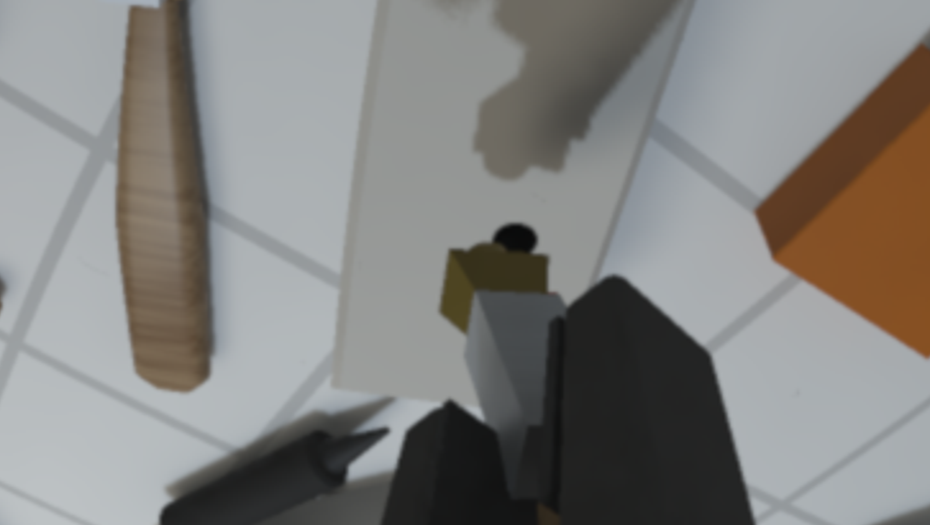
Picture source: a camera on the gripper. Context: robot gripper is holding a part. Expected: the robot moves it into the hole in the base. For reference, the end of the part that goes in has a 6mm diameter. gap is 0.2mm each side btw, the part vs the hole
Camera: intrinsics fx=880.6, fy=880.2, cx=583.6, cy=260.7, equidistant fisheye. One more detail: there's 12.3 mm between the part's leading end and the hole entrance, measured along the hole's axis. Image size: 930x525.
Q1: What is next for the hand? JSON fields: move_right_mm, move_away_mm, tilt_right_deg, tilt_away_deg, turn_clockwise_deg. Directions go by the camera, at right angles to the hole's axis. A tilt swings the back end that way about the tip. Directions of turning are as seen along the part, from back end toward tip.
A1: {"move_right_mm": 4.0, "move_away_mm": 6.4, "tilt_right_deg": -11, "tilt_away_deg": 12, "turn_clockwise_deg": 0}
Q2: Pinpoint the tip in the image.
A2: (484, 262)
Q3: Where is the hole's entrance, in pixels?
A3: (515, 240)
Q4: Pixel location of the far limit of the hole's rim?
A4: (515, 258)
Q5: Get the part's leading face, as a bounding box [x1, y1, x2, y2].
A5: [460, 240, 509, 284]
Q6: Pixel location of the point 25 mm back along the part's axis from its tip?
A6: (534, 379)
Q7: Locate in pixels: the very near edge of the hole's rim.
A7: (514, 222)
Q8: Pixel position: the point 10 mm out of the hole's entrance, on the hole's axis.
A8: (517, 289)
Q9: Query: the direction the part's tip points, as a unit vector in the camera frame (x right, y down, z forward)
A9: [-0.29, -0.45, 0.84]
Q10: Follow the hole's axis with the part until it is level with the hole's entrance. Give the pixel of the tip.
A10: (484, 203)
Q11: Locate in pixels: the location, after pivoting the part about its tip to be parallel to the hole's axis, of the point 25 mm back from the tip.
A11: (486, 421)
